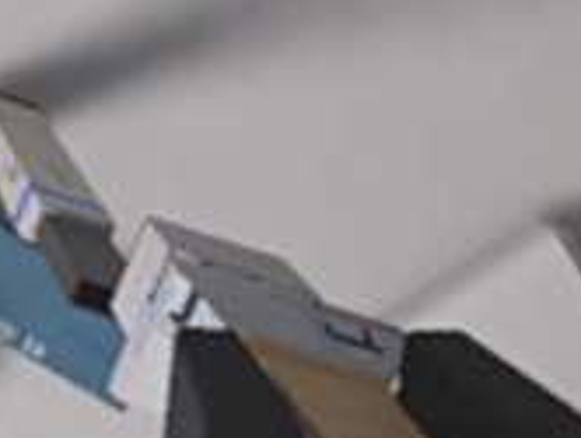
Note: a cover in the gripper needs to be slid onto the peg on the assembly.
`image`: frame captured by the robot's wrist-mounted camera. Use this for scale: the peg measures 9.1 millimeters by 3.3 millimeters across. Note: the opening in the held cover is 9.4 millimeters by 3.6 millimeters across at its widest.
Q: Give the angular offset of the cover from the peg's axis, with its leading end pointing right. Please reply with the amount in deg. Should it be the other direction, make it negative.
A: 0
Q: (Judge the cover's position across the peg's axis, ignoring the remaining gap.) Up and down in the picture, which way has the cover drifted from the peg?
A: Up
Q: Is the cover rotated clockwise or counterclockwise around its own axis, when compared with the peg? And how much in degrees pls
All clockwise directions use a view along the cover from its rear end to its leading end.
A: counterclockwise, 1 degree
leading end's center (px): (198, 284)
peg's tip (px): (112, 306)
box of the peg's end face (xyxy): [79, 289, 145, 322]
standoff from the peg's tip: 0.24 cm
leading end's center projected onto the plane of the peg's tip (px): (193, 278)
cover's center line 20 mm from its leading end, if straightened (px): (242, 342)
